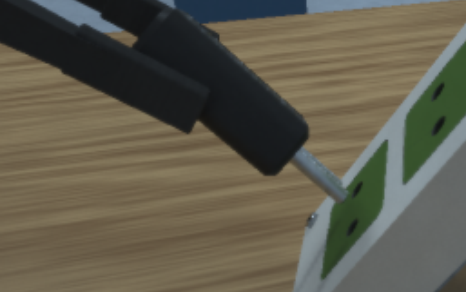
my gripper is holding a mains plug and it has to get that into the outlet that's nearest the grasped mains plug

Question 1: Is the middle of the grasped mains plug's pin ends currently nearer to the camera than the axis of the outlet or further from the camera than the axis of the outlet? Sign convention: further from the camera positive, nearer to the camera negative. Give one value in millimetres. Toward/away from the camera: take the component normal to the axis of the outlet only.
-1.0

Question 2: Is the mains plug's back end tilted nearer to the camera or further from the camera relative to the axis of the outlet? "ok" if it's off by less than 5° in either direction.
ok

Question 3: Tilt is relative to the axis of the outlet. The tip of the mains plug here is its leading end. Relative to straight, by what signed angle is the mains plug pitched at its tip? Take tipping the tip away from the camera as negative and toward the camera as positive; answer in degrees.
+3°

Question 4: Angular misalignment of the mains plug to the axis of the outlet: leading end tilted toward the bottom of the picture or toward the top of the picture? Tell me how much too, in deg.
down, 10°

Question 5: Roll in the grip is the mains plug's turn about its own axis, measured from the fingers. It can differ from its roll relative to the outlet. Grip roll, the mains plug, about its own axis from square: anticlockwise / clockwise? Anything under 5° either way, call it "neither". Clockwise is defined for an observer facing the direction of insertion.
anticlockwise

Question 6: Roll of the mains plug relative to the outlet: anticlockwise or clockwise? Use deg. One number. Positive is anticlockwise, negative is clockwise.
+25

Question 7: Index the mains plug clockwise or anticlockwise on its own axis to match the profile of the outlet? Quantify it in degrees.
clockwise, 25°
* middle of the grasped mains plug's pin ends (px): [341, 193]
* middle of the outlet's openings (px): [354, 208]
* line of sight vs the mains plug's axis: 79°
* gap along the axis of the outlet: 5.8 mm
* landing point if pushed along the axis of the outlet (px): [358, 203]
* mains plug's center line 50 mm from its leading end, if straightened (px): [177, 93]
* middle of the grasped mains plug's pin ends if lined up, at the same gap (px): [337, 198]
